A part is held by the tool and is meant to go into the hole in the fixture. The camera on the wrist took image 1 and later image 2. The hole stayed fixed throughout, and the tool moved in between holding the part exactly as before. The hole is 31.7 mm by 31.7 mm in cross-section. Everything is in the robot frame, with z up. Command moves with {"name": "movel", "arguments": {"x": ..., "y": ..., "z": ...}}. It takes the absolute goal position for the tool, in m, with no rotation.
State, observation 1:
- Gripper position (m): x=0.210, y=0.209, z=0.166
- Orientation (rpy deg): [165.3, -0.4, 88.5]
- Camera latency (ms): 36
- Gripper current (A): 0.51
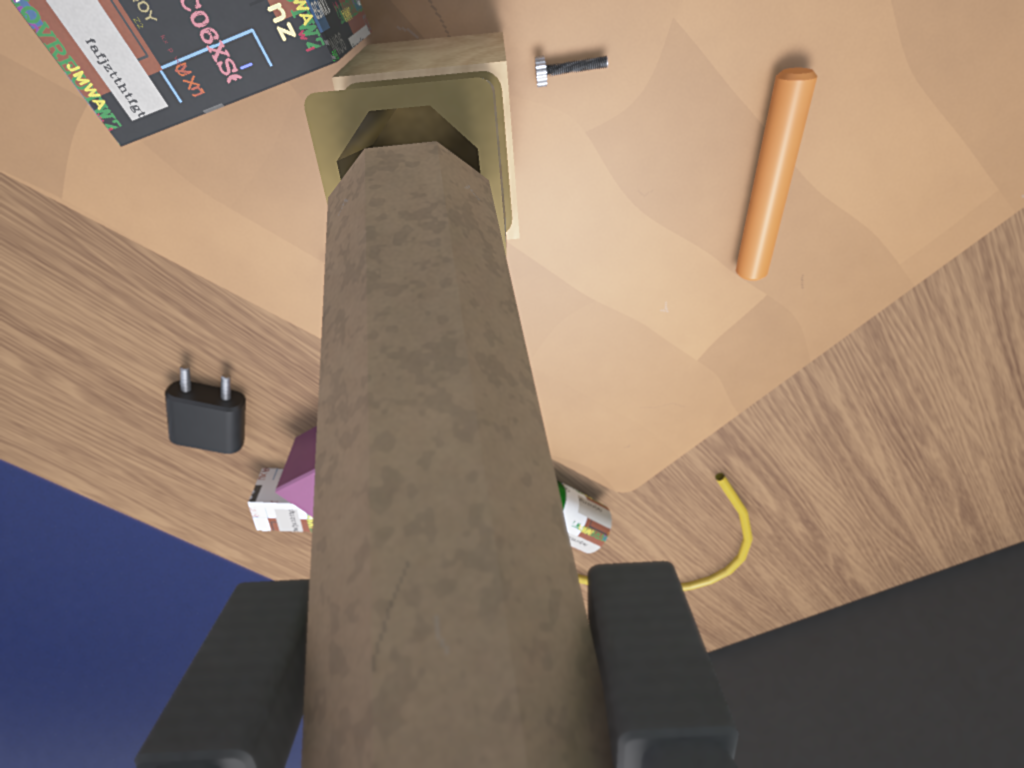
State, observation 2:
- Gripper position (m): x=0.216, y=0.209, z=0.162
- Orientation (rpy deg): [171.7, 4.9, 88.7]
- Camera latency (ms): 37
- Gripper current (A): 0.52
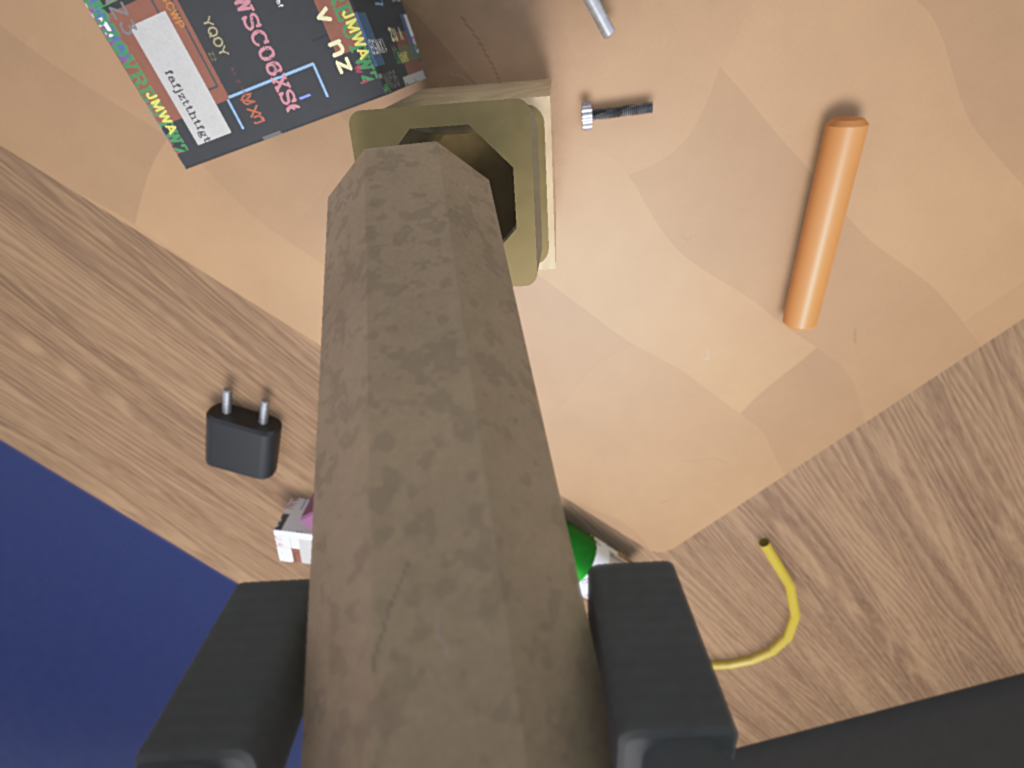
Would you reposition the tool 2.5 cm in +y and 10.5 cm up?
{"name": "movel", "arguments": {"x": 0.216, "y": 0.234, "z": 0.267}}

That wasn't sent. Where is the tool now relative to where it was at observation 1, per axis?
x=0.006, y=0.000, z=-0.004

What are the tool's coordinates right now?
x=0.216, y=0.209, z=0.162
